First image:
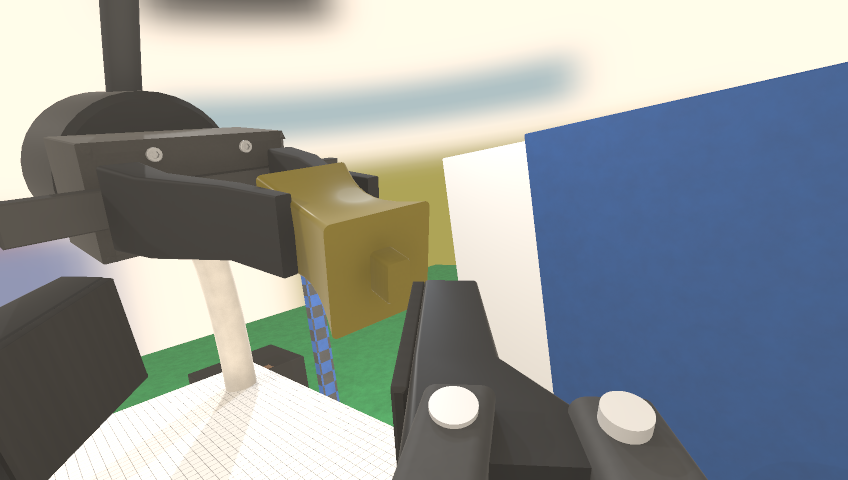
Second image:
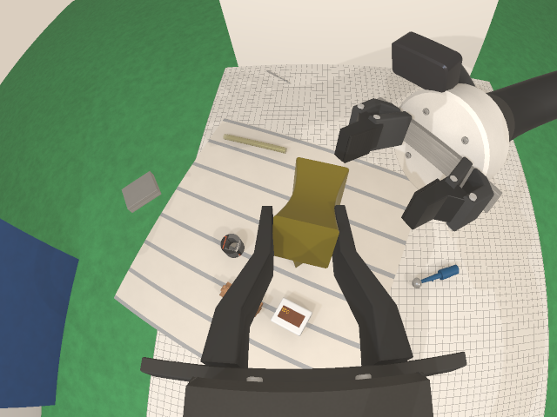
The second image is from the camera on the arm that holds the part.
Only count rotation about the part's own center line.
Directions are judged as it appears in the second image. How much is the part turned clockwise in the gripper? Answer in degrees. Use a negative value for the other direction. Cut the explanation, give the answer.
+5
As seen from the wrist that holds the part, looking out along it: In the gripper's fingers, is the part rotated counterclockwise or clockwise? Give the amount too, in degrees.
5° clockwise
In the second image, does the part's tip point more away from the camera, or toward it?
Away
